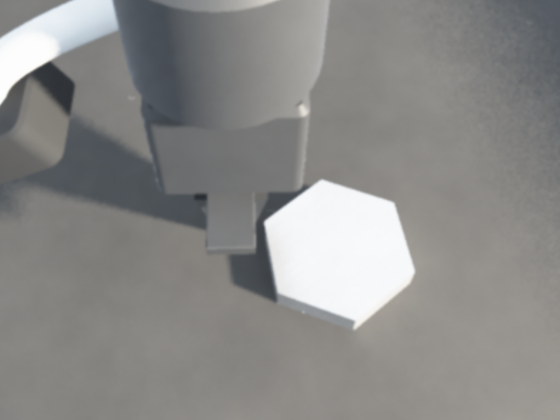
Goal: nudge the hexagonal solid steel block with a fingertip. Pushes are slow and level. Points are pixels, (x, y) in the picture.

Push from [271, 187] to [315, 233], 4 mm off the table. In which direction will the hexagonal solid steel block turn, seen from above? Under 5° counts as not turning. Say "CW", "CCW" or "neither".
neither
